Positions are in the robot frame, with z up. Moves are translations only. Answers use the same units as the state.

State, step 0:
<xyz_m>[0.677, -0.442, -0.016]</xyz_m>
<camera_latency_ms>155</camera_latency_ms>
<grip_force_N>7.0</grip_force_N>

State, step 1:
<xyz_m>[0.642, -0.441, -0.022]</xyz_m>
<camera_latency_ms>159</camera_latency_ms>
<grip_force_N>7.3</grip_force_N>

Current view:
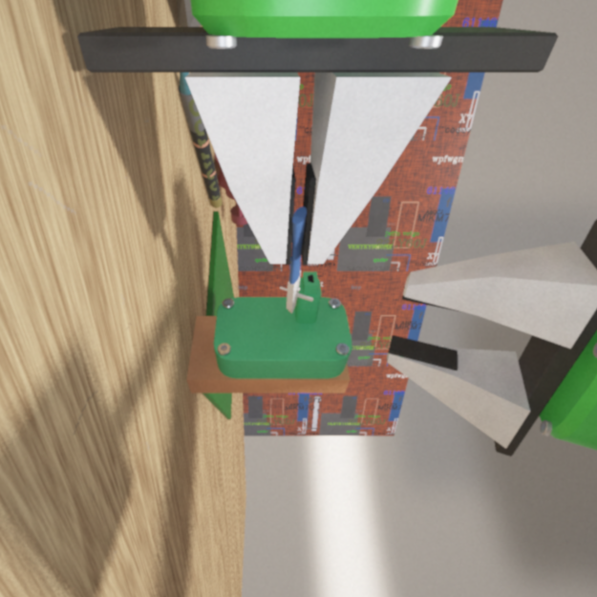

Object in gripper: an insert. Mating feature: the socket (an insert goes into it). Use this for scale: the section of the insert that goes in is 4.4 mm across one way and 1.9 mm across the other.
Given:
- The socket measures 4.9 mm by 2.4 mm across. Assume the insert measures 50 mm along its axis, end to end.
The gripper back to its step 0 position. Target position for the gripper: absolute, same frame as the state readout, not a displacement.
[0.677, -0.442, -0.016]
